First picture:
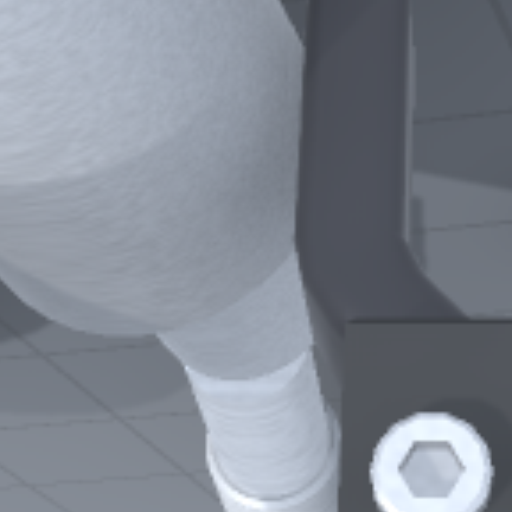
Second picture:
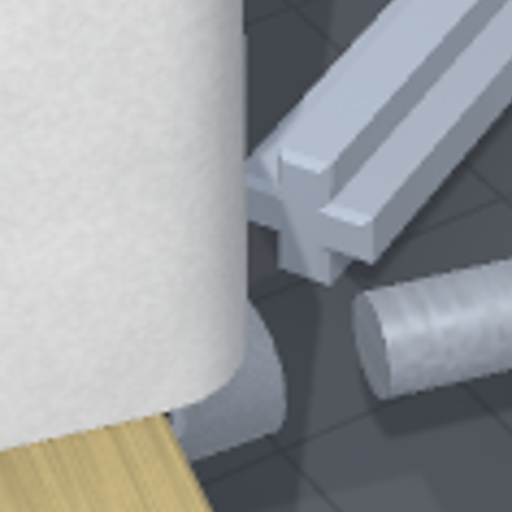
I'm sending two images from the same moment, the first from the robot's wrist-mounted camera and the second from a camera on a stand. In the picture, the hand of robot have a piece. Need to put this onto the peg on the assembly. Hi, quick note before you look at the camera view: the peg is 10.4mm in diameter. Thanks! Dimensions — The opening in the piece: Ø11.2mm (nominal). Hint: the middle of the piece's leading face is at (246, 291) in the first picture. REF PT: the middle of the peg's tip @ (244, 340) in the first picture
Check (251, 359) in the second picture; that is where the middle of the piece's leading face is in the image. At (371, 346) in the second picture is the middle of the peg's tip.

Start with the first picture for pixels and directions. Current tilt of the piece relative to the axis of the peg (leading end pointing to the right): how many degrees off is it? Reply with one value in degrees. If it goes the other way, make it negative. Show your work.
Leading end at (246, 291)
30 mm back along its center line: (119, 113)
If it were straight, that would be at (198, 107)
The difference has a component of 77.9 px to the left
At about 16.07 px/mm, that's 77.9 / 16.07 = 4.8 mm
Its back end leans asin(4.8 / 30) = 9° that way, so its leading end points to the right
So: 9
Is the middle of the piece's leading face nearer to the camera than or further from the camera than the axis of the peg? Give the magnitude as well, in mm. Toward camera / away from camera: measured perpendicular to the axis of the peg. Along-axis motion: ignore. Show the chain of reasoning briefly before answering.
The first picture: leading end at (246, 291), peg at (244, 340)
The second picture: leading end at (251, 359), peg at (371, 346)
Let g be the gap along the axis, d the offset away from the first picture's camera, and s the offset to the right in the first picture
s ≈ 1.2 mm
In the first picture it looks 3.5 mm out along the axis: 0.38 g + 0.93 d - 0.01 s = 3.5
In the second picture it looks 11.4 mm out along the axis: 0.96 g + 0.11 d + 0.24 s = 11.4
Solving: g = 11.7 mm, d = -1.0 mm
So: 1.0 mm nearer
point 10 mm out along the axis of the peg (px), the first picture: (230, 293)
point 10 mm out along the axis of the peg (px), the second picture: (272, 368)
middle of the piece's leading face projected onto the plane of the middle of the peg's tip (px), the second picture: (366, 333)
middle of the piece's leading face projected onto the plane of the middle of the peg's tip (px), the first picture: (261, 346)
